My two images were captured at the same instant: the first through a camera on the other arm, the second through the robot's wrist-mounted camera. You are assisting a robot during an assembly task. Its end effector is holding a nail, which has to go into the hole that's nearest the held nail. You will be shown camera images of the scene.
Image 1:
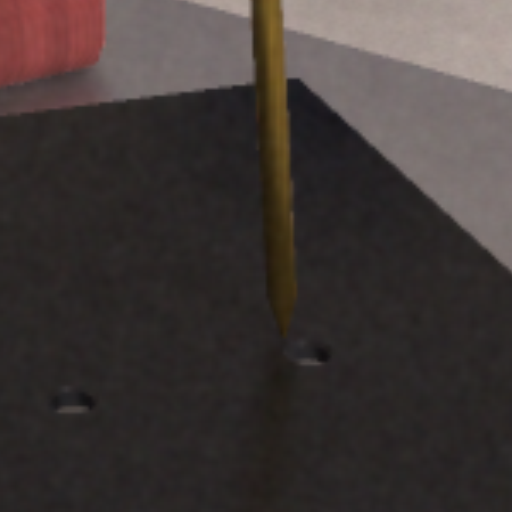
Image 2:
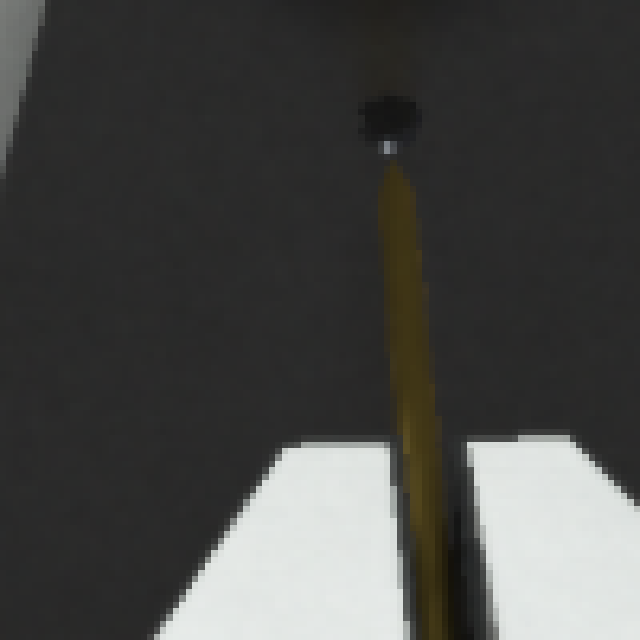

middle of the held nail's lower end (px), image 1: (283, 336)
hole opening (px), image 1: (308, 352)
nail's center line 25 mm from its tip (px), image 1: (267, 33)
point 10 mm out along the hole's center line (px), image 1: (313, 239)
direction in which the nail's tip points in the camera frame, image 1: [0.03, 0.93, 0.36]
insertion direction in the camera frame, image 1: [-0.05, 0.90, 0.42]
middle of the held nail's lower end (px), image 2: (392, 163)
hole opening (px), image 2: (389, 122)
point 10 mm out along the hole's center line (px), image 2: (396, 203)
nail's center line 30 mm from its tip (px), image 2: (421, 487)
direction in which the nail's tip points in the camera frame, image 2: [-0.03, -0.65, 0.76]
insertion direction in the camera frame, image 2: [-0.02, -0.56, 0.83]
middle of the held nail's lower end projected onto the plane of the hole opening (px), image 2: (392, 162)
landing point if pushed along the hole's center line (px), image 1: (283, 338)
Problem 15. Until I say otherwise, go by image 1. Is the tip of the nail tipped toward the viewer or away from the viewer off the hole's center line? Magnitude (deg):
toward, 4°
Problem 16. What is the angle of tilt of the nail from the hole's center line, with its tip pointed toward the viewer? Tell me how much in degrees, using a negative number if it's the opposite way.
4
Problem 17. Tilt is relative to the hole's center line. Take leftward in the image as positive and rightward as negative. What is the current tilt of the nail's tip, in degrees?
-5°
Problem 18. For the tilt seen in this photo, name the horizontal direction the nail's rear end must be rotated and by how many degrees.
Right, 5°
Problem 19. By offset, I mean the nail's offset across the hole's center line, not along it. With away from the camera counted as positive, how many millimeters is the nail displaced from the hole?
1.9 mm
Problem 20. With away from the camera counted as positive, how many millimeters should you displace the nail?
-1.9 mm
